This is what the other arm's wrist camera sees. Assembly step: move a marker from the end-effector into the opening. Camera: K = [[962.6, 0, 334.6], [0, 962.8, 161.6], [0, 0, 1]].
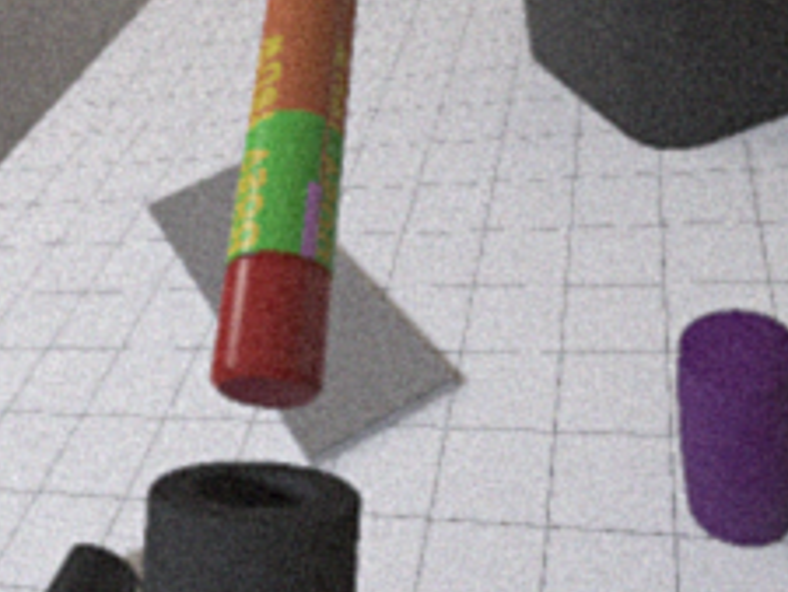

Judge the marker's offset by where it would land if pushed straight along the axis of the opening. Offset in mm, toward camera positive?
-4 mm
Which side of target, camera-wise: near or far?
Far.
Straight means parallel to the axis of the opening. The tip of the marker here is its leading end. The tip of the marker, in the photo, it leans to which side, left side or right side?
left
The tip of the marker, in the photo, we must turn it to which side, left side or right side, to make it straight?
right
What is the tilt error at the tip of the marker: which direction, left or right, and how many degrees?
Left, 3°
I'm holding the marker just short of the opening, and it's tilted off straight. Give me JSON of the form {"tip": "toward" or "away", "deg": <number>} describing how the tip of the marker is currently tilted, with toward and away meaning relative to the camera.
{"tip": "toward", "deg": 30}
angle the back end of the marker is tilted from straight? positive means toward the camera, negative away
-30°
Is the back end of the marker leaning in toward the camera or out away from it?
away
